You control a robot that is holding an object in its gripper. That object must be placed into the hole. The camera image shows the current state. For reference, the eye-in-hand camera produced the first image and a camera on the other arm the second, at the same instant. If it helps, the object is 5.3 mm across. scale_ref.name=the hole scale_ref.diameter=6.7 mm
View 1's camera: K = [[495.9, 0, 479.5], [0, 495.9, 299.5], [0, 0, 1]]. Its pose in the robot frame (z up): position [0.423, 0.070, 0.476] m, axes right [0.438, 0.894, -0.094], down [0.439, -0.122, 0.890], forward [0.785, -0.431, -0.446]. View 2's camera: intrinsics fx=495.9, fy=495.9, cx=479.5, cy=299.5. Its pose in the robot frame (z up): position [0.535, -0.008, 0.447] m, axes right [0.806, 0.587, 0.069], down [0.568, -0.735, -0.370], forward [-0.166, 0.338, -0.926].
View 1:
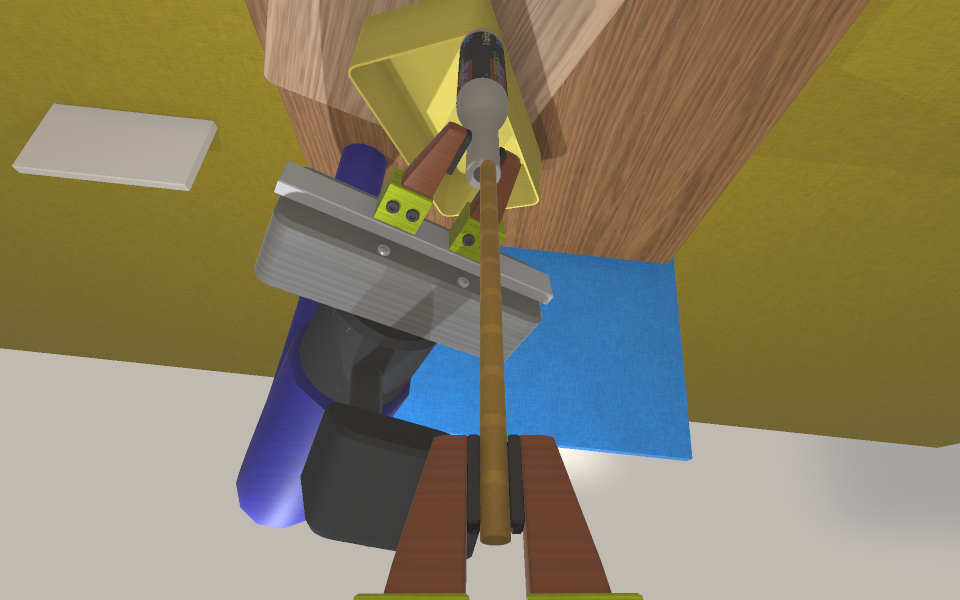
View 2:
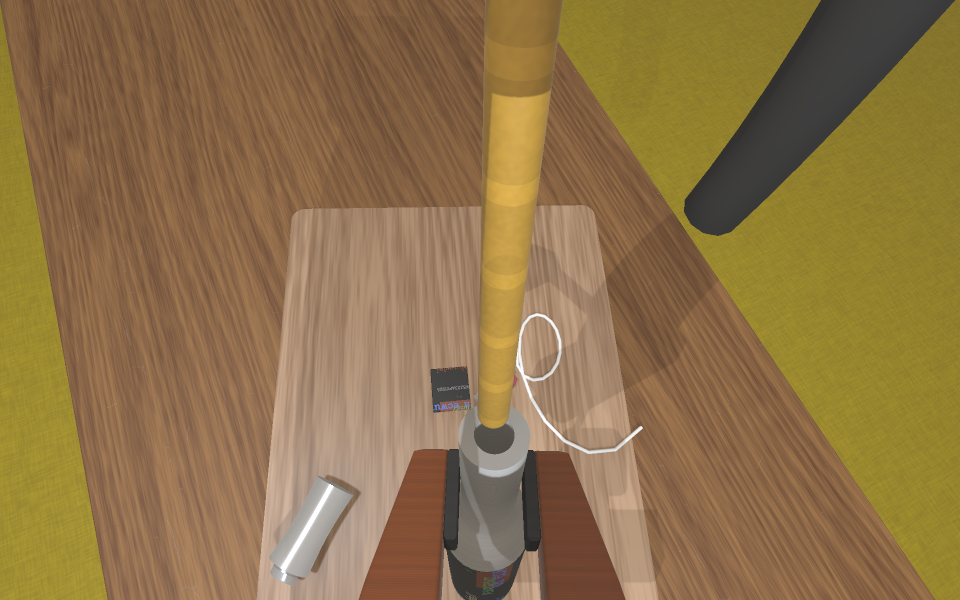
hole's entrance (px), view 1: [483, 174]
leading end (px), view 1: [488, 167]
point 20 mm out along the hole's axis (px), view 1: [483, 210]
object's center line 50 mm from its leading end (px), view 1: [490, 271]
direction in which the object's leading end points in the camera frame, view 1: [0.00, -0.73, 0.68]
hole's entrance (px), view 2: [494, 434]
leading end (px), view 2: [493, 413]
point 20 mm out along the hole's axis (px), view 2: [499, 371]
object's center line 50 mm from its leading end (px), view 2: [511, 160]
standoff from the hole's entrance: 0.5 mm
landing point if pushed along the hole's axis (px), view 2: [493, 414]
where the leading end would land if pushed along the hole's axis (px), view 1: [488, 166]
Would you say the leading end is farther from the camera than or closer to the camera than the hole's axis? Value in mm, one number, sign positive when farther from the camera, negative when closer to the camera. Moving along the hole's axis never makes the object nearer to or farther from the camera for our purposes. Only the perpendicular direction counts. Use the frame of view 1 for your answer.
-3.1
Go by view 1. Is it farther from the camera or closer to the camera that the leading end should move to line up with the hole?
farther
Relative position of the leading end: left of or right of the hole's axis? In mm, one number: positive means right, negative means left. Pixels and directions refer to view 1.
1.7
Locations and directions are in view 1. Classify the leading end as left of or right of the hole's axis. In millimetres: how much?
right, 1.7 mm
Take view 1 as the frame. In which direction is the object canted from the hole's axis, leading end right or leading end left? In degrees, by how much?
0 degrees
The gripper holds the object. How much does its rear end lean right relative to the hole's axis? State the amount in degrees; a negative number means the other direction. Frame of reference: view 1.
0
